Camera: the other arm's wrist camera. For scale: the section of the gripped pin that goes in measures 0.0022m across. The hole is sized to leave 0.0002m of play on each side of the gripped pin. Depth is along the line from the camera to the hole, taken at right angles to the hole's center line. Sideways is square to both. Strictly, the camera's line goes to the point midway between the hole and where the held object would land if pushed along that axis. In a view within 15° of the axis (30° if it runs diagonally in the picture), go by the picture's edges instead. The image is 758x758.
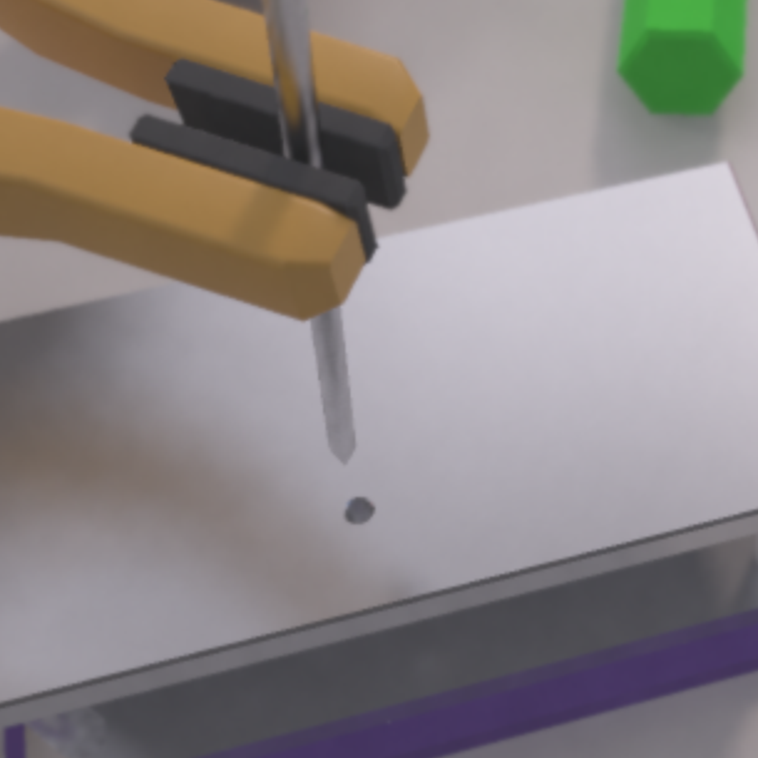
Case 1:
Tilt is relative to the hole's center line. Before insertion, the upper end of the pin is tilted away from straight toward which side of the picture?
Right
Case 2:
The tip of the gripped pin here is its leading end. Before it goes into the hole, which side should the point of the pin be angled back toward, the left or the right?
It should be angled back toward the right.
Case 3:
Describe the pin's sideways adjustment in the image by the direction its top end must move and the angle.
Left, 8°
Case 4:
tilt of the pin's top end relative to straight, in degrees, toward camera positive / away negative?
+8°
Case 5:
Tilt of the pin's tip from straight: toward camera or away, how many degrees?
Away, 8°
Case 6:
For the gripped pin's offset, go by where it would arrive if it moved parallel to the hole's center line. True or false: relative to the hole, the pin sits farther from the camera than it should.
False
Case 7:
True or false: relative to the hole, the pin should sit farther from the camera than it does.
True
